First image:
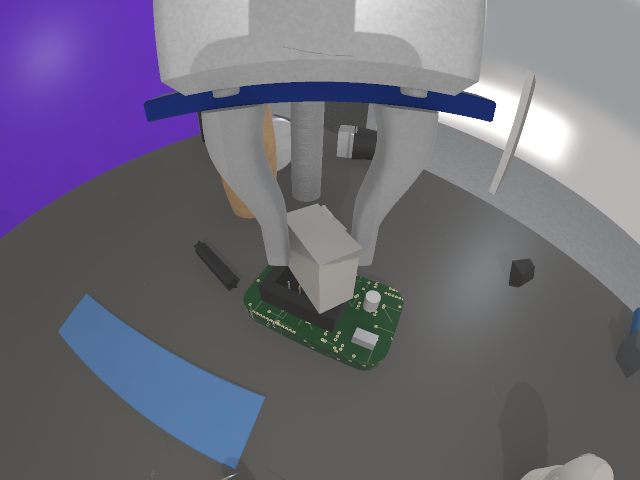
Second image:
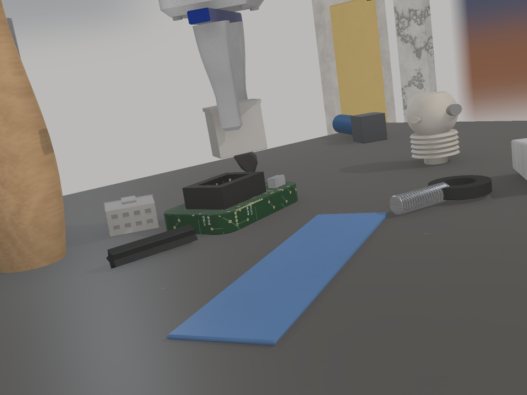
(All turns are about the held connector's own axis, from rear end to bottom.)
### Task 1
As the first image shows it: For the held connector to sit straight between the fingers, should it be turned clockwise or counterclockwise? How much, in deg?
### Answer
Clockwise, 29°
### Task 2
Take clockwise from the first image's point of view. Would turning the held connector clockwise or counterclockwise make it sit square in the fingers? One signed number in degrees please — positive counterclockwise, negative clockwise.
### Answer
-29
